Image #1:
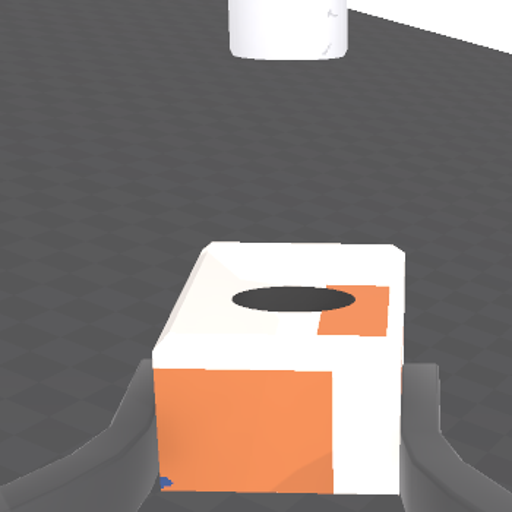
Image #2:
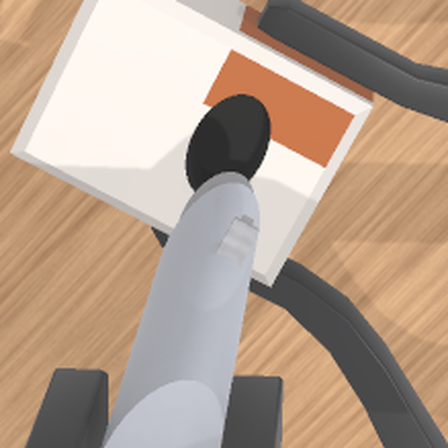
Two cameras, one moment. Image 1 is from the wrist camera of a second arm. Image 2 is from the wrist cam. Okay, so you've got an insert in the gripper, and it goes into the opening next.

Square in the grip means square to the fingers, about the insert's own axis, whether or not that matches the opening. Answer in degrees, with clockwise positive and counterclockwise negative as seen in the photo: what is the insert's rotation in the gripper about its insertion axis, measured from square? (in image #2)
+27°
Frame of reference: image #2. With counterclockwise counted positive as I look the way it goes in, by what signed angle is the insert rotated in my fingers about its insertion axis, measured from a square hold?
-27°
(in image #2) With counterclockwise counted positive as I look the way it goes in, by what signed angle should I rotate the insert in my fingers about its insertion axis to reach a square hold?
27°
